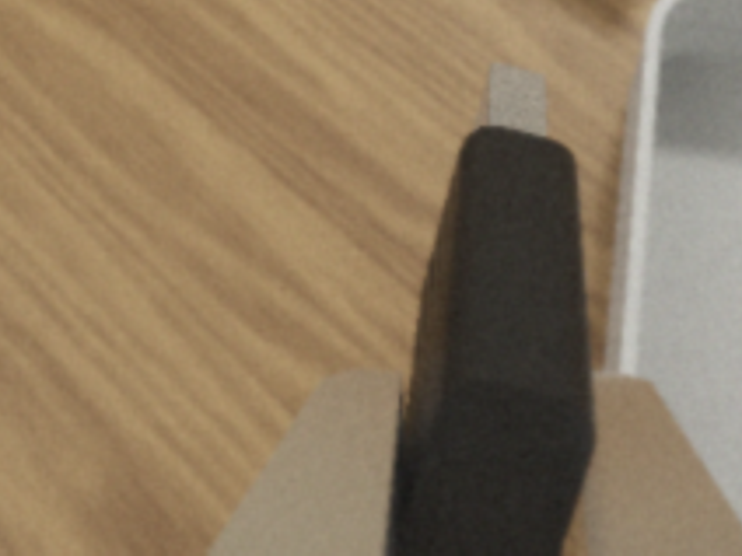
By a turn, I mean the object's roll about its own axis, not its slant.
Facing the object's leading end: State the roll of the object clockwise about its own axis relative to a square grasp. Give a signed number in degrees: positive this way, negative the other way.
-14
